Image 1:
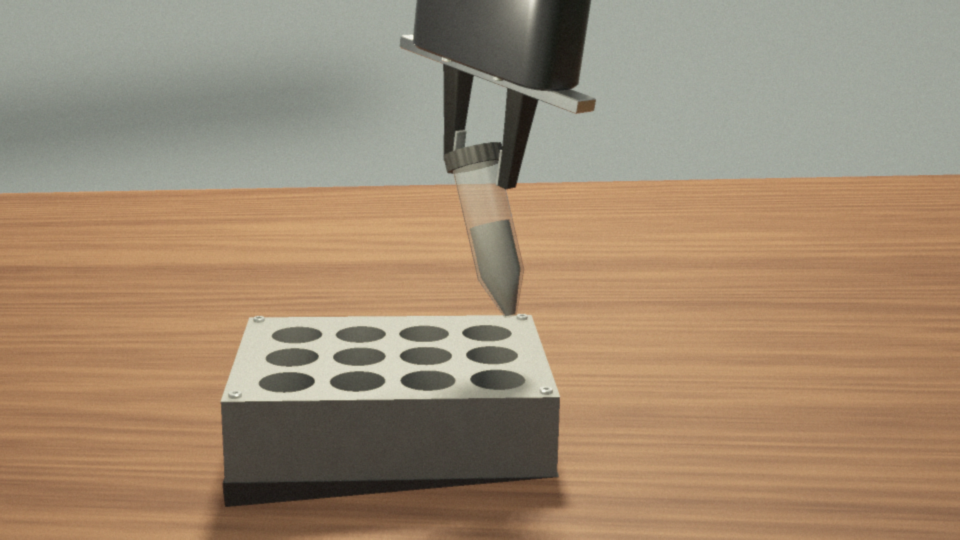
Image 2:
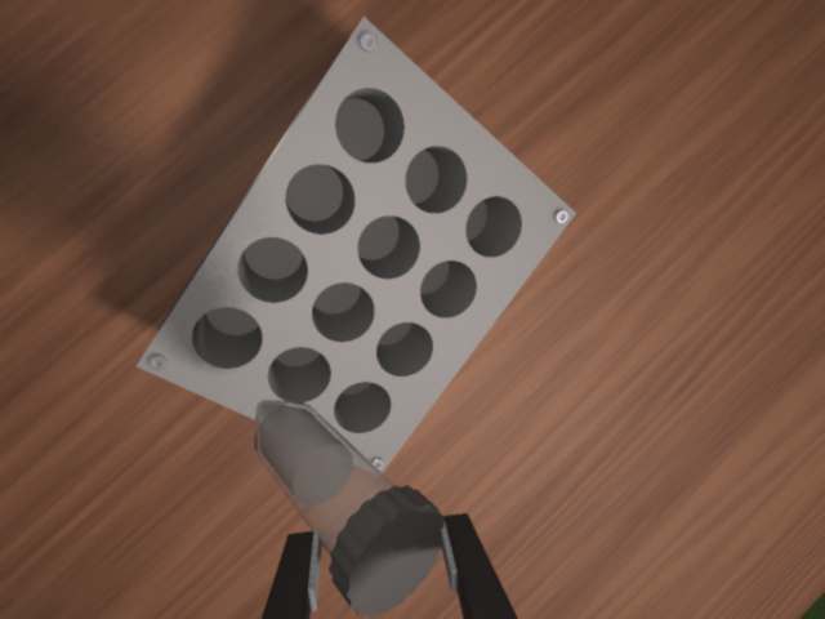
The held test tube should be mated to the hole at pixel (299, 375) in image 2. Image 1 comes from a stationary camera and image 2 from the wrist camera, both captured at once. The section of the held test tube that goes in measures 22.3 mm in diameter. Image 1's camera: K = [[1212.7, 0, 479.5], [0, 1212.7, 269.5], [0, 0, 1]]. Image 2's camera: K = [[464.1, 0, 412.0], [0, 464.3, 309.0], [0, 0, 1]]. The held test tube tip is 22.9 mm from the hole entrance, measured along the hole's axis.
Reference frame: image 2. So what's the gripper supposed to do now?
Tilt the held test tube's tail end 23° left, pivoting on its leading end. Move the held test tube 13.4 mm right. Then slide it straight in.
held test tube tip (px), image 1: [510, 317]
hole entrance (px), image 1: [492, 355]
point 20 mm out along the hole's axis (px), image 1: [492, 315]
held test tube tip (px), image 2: [263, 406]
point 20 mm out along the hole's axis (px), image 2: [302, 399]
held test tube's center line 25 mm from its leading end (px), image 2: [294, 441]
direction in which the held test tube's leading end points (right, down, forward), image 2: [-0.62, -0.28, 0.73]
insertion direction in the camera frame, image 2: [-0.26, -0.31, 0.91]
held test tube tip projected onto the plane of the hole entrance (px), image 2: [265, 377]
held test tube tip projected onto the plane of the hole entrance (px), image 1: [509, 363]
